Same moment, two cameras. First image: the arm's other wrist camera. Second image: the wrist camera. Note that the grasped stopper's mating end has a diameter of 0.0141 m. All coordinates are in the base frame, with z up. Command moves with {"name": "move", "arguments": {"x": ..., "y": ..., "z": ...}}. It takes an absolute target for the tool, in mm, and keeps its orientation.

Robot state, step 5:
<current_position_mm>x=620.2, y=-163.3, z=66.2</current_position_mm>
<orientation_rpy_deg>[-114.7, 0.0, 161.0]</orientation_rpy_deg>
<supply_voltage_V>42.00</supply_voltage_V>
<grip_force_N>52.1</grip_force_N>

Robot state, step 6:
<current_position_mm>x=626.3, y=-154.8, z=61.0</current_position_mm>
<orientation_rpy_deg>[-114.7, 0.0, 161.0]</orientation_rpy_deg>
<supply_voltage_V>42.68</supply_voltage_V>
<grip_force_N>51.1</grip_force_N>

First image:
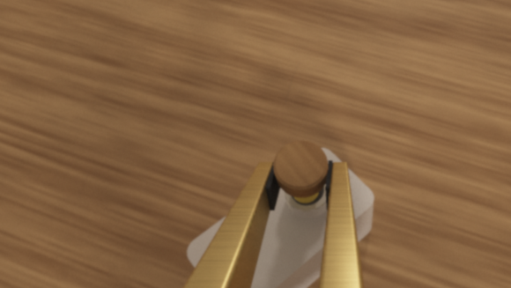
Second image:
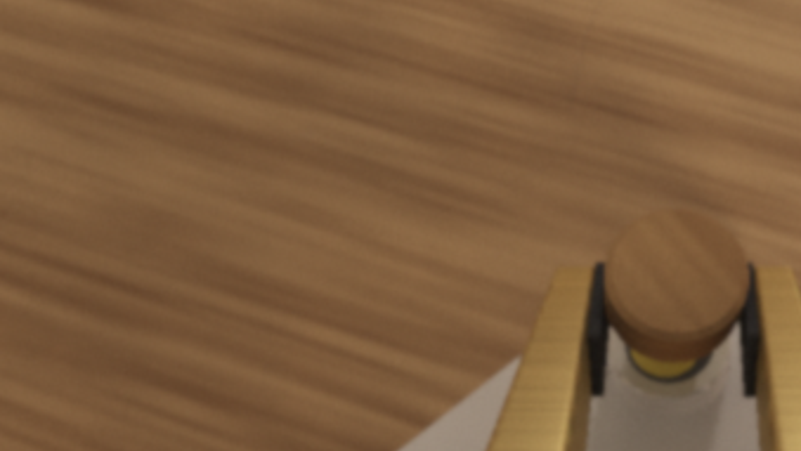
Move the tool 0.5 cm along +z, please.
{"name": "move", "arguments": {"x": 626.3, "y": -154.8, "z": 66.0}}
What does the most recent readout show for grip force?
51.1 N
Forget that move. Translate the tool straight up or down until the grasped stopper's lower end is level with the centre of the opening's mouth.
{"name": "move", "arguments": {"x": 626.3, "y": -154.8, "z": 60.1}}
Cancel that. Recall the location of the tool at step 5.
x=620.2, y=-163.3, z=66.2
